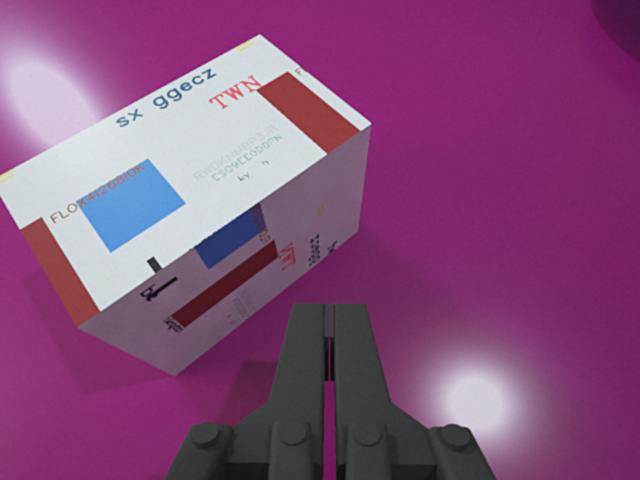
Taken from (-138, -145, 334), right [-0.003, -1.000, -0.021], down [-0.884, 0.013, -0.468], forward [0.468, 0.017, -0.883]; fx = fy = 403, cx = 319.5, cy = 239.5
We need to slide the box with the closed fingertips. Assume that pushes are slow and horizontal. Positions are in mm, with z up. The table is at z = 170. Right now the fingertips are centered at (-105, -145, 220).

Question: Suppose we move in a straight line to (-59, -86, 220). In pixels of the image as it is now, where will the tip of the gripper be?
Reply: (156, 194)

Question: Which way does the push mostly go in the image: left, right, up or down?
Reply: left

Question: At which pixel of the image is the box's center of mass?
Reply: (215, 211)

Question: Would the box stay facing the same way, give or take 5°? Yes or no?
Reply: No
